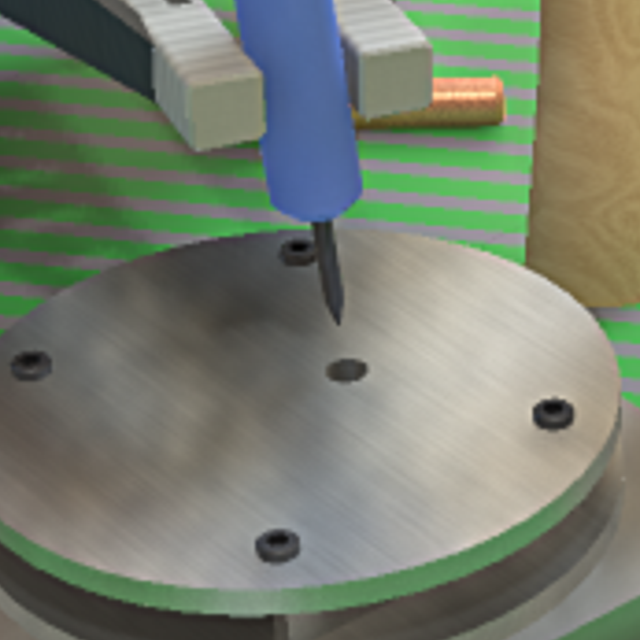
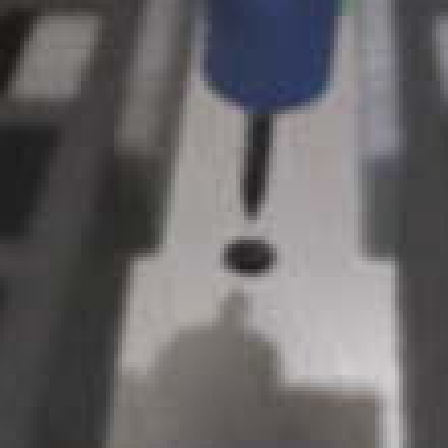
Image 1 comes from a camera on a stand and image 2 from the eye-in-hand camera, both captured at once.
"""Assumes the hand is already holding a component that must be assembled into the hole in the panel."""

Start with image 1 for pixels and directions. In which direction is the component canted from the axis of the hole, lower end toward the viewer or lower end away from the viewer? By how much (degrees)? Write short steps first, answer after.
If it were straight, the component would be seen about 59° from end-on
It's seen about 60° from end-on
Its rear end leans 60 - 59 = 1° away from the viewer, so its lower end points toward the viewer
Final answer: 1° toward
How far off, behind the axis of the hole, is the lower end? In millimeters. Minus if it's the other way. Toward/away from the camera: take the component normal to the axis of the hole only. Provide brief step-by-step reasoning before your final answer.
Image 1: lower end at (338, 325), hole at (346, 370)
Image 2: lower end at (250, 222), hole at (249, 256)
Let g be the gap along the axis, d the offset away from image 1's camera, and s the offset to the right in image 1
s ≈ -0.5 mm
In image 1 it looks 5.8 mm out along the axis: 0.85 g + 0.53 d = 5.8
In image 2 it looks 3.4 mm out along the axis: 0.71 g - 0.66 d + 0.26 s = 3.4
Solving: g = 6.1 mm, d = 1.2 mm
Final answer: 1.2
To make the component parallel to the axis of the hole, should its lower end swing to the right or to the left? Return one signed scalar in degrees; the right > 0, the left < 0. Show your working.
Lower end at (338, 325)
30 mm back along its center line: (303, 114)
If it were straight, that would be at (319, 114)
The difference has a component of 16.2 px to the left
At about 8.28 px/mm, that's 16.2 / 8.28 = 2.0 mm
Its rear end leans asin(2.0 / 30) = 4° that way, so its lower end points to the right
Final answer: -4
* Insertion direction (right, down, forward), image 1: [0.01, 0.81, 0.59]
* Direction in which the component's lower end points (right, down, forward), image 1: [0.07, 0.81, 0.59]
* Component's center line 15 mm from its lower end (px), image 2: (262, 105)
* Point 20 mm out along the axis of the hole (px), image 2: (253, 101)
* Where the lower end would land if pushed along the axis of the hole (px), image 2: (249, 265)
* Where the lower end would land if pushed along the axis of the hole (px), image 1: (342, 365)
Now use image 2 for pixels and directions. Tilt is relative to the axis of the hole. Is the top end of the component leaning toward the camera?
Yes
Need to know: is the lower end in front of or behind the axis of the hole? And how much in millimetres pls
1.3 mm in front
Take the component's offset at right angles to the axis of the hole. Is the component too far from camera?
No
